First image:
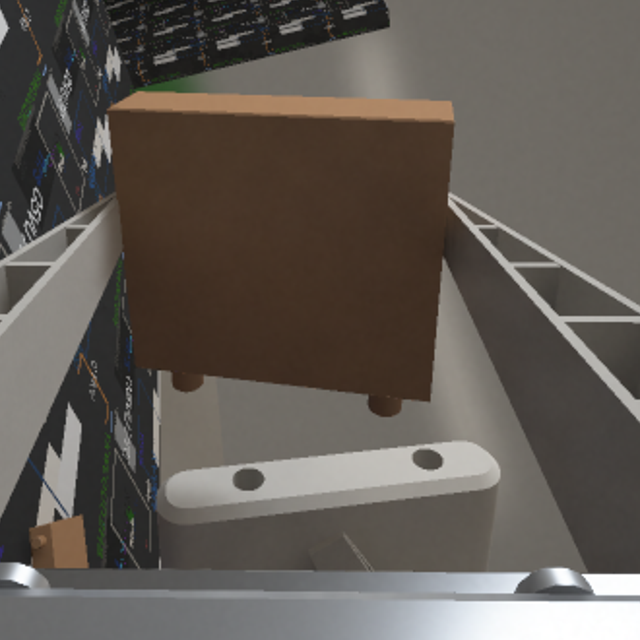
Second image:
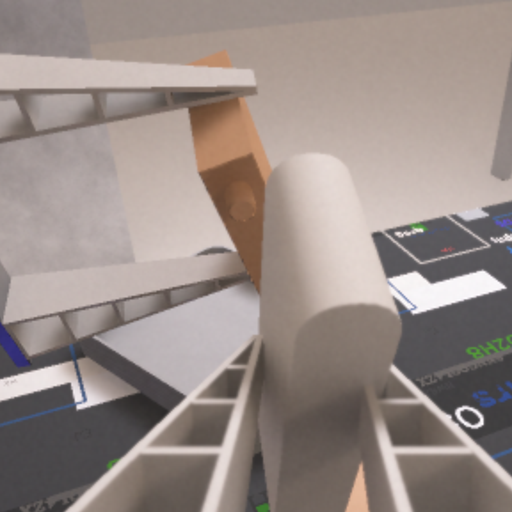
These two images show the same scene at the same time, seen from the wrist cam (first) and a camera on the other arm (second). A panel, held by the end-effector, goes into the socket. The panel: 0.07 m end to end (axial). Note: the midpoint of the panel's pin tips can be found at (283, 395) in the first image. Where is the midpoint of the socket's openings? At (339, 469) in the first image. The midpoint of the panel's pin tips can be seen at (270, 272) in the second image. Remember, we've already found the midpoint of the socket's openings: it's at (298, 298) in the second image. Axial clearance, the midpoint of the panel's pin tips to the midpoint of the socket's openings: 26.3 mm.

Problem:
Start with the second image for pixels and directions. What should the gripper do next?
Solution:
Swing the panel's tail end 2 degrees to the right, pivoting on its leading end. Twist it 21 degrees anticlockwise, as seen from its tail end. Move the panel 6.0 mm to the right and 14.3 mm toward the viewer. Then guide it straight in.

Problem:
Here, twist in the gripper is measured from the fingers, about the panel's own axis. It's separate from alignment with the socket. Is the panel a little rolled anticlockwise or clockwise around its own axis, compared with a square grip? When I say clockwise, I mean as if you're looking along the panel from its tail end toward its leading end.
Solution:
Clockwise
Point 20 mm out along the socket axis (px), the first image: (342, 403)
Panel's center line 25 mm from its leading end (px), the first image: (282, 303)
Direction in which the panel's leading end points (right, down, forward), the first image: [0.02, 0.93, 0.38]
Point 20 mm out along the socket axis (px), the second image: (286, 245)
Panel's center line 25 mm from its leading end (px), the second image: (257, 219)
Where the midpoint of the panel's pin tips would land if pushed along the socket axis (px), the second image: (282, 339)
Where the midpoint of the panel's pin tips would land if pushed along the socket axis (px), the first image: (283, 484)
